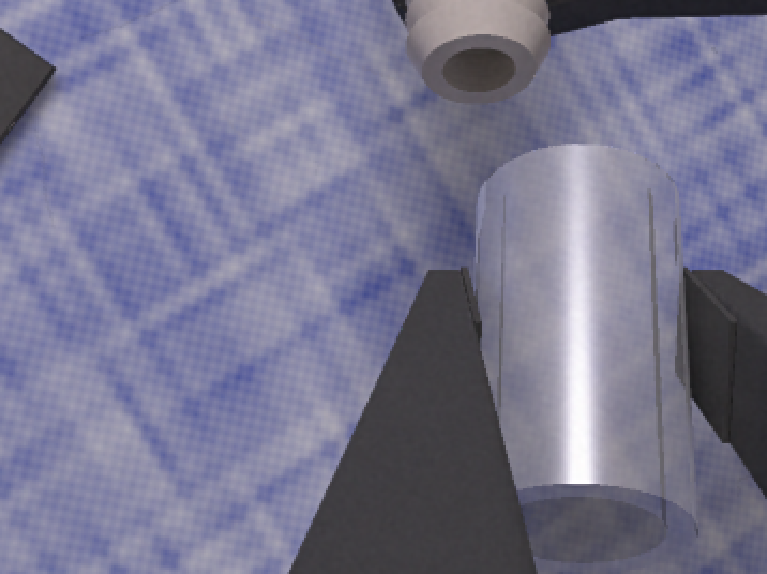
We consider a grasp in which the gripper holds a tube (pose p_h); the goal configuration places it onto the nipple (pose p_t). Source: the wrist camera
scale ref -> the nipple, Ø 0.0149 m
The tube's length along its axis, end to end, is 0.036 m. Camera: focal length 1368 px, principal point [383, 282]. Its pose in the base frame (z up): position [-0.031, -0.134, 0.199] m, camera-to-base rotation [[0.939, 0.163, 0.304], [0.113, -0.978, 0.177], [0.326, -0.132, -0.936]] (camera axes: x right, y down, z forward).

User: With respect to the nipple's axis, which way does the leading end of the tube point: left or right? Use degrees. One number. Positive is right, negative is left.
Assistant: 3

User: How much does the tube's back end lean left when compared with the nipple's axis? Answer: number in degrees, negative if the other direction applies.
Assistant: 3

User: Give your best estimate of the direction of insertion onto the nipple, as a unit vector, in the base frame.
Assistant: [0.00, 0.95, -0.33]

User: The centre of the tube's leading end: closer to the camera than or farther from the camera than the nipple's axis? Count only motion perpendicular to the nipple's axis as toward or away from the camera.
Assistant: farther

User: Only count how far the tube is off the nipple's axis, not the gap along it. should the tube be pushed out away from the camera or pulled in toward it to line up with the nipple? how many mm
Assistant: pulled in toward the camera, 10.2 mm

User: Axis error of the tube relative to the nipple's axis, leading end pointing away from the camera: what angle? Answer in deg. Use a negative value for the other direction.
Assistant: 5

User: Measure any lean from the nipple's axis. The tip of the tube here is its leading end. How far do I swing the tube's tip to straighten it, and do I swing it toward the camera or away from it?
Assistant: 5°, toward the camera

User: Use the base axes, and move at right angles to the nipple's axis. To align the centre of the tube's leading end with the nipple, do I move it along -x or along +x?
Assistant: -x

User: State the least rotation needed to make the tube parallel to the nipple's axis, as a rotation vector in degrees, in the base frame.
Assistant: [2, 2, 5]
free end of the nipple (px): [479, 70]
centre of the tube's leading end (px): [577, 204]
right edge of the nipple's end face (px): [536, 66]
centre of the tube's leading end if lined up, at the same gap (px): [482, 156]
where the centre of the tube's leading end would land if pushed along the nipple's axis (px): [571, 121]
